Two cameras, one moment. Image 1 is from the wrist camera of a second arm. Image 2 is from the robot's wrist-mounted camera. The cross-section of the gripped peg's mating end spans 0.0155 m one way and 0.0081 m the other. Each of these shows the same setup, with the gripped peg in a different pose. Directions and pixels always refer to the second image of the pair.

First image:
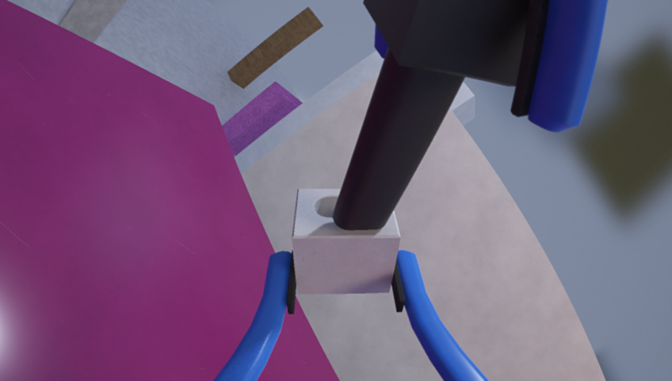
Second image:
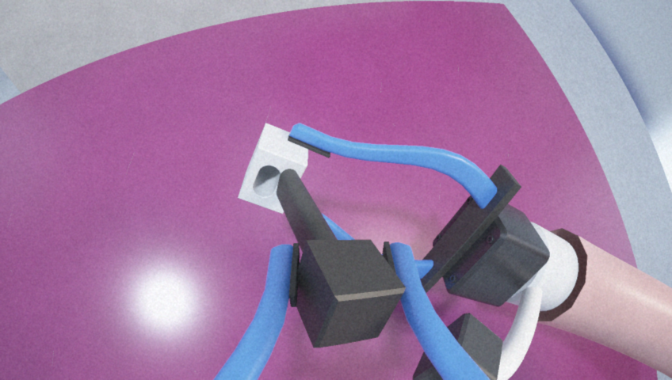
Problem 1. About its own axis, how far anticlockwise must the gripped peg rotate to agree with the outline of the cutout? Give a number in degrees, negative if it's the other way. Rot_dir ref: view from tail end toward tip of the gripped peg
-9
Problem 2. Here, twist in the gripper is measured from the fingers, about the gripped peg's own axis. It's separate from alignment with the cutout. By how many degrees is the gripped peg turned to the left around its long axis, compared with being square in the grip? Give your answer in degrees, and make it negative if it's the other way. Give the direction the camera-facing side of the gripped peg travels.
-16
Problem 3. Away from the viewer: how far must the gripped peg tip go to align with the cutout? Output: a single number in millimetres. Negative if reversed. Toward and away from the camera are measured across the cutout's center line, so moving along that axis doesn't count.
2.2
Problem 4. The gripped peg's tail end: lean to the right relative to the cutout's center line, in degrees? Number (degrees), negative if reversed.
18
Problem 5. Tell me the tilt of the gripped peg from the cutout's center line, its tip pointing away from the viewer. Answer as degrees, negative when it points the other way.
7
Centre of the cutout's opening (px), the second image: (266, 182)
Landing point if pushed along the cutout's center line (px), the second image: (286, 181)
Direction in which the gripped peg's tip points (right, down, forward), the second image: [-0.37, -0.50, 0.78]
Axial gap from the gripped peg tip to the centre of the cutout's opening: 1.6 mm

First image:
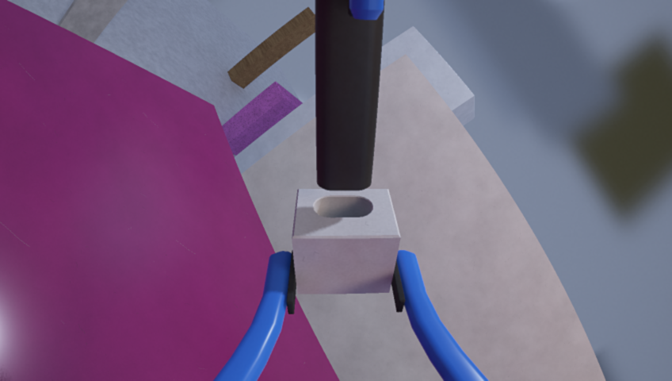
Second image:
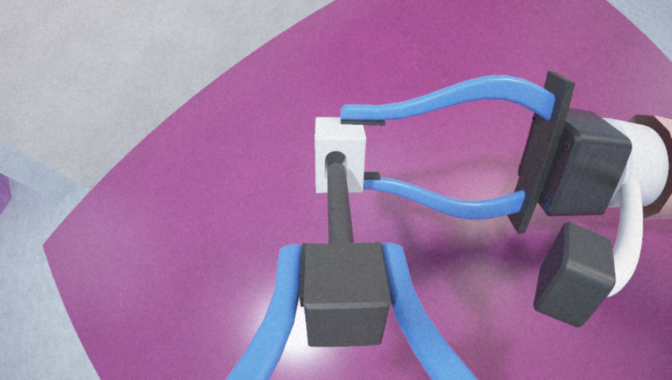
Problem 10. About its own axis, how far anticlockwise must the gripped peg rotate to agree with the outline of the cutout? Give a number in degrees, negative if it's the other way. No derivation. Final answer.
0
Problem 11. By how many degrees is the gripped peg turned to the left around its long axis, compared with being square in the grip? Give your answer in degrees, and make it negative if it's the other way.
0
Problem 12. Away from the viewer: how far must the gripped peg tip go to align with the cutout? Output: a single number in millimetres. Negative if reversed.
0.0
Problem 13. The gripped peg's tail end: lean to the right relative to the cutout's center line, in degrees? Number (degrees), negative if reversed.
0
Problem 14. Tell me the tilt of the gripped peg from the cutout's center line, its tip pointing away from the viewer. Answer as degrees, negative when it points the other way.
0
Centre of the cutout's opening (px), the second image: (335, 168)
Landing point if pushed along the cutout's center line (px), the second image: (335, 168)
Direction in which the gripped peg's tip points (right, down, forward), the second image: [-0.03, -0.56, 0.83]
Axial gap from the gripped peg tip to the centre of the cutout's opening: 7.7 mm

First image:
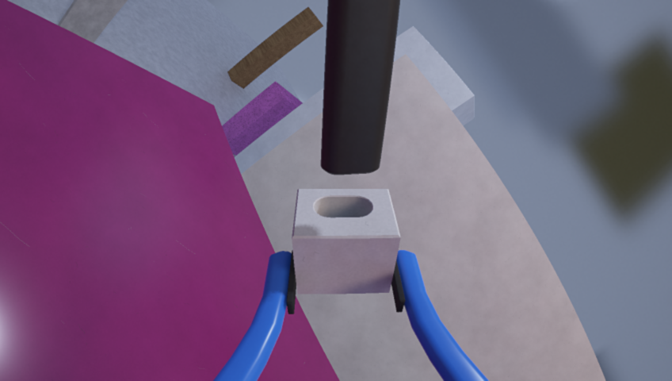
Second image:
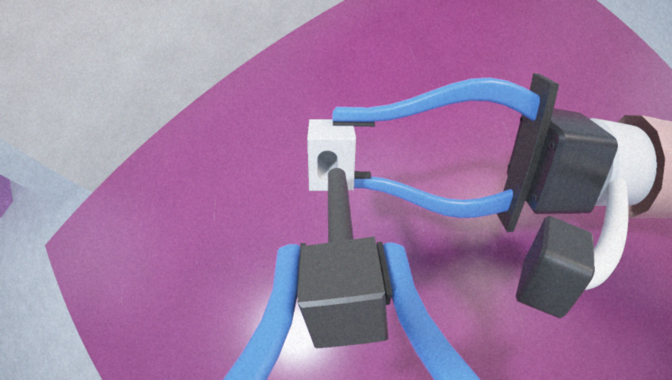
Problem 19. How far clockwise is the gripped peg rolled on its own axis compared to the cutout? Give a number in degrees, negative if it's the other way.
-9
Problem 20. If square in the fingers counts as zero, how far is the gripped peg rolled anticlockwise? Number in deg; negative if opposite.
9
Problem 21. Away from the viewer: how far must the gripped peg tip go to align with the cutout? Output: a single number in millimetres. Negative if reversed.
0.9
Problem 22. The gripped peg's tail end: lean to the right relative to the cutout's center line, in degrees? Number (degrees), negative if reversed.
0
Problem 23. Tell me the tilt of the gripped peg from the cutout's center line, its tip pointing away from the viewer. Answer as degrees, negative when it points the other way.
2
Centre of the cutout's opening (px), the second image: (327, 166)
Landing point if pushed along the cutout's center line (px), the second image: (336, 164)
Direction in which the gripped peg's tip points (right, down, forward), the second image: [-0.03, -0.51, 0.86]
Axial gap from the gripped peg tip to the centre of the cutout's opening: 15.9 mm

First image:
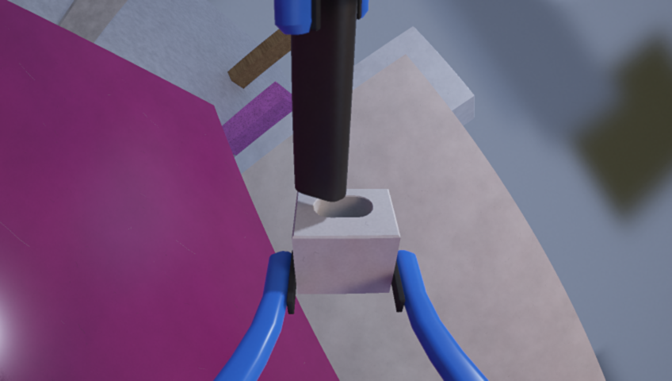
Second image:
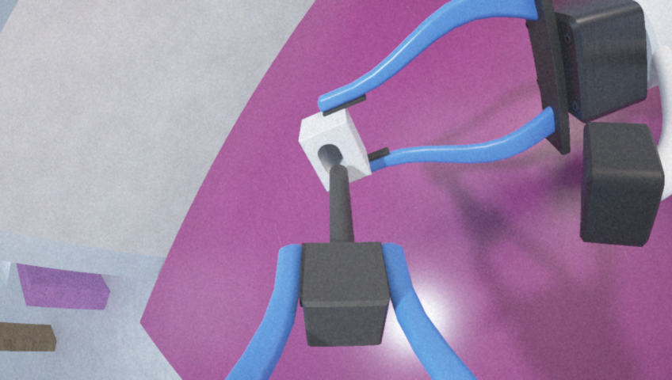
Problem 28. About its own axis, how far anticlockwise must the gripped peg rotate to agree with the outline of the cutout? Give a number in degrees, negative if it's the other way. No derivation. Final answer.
24
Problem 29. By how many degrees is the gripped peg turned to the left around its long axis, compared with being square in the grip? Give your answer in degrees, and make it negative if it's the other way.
1
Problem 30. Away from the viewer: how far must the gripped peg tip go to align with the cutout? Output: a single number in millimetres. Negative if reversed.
-6.4
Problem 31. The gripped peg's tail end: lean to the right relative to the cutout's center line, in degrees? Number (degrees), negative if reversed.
-1
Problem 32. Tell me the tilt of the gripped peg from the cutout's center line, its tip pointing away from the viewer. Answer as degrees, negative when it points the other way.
1
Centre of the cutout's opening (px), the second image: (332, 161)
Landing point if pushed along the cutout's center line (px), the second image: (338, 173)
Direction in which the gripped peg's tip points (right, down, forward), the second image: [-0.02, -0.54, 0.84]
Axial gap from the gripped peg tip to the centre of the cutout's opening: 4.7 mm

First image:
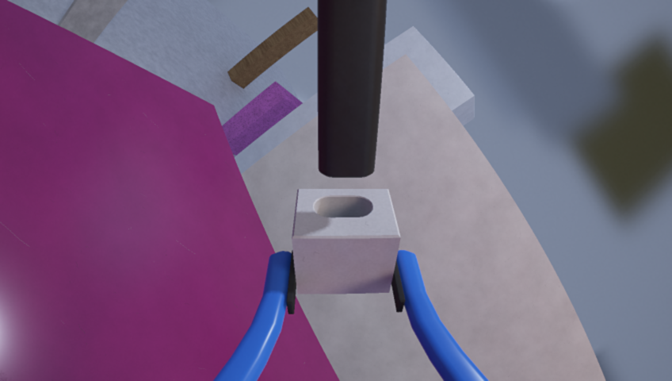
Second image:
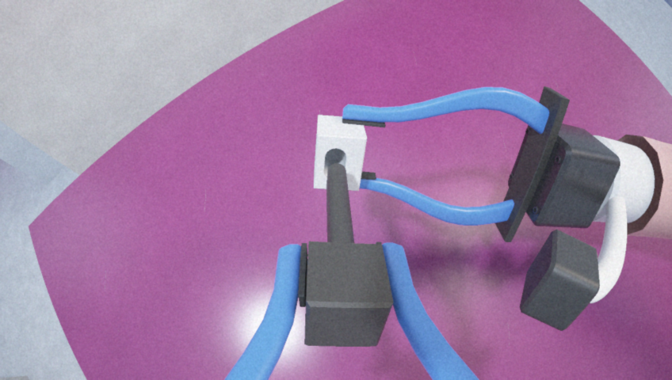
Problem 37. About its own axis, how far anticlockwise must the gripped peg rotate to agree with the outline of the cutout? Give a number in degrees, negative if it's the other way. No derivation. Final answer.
0
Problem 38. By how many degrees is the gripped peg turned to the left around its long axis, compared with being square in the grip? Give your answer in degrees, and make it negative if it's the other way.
-5
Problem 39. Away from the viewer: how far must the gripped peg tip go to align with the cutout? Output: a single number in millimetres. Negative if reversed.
0.5
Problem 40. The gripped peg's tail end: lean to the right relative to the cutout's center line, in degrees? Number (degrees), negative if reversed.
0
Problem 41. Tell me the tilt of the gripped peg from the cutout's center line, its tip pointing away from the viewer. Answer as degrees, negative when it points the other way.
0
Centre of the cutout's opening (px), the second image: (334, 165)
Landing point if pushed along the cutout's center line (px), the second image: (335, 164)
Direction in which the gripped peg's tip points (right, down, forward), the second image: [-0.03, -0.55, 0.83]
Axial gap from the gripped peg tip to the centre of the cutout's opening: 12.0 mm

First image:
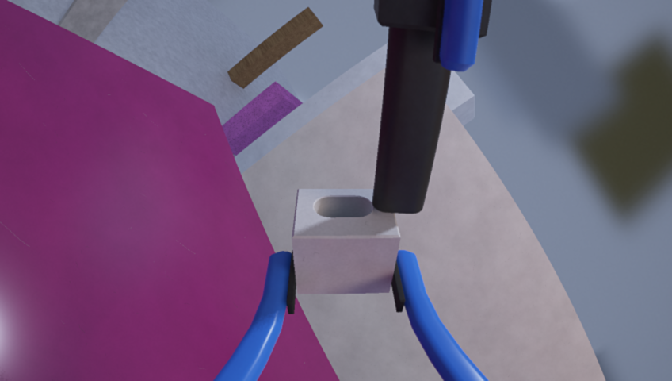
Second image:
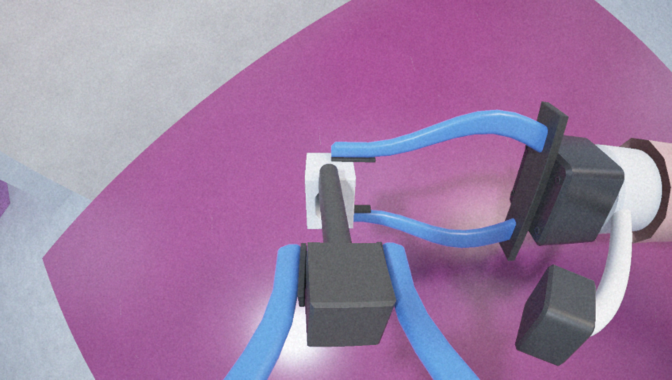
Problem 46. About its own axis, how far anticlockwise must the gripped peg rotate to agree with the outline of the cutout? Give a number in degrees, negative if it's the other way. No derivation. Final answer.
5
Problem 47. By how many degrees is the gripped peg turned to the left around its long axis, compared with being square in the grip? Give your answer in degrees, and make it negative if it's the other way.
-5
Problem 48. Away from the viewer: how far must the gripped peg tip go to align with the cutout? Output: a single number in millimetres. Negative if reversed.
16.1
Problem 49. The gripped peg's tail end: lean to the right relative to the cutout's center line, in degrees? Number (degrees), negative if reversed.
3
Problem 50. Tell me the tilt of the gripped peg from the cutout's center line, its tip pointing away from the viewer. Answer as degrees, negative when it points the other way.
0
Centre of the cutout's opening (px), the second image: (326, 206)
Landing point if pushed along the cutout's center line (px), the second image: (327, 177)
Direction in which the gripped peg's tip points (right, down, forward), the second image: [-0.09, -0.55, 0.83]
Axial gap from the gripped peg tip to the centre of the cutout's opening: 0.3 mm
